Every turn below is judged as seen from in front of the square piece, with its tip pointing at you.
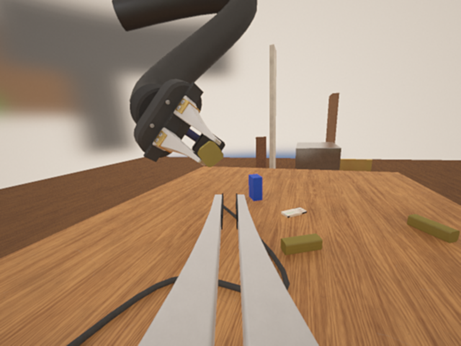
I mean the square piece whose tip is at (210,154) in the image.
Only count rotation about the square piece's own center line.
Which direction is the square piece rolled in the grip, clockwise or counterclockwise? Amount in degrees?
Clockwise, 17°
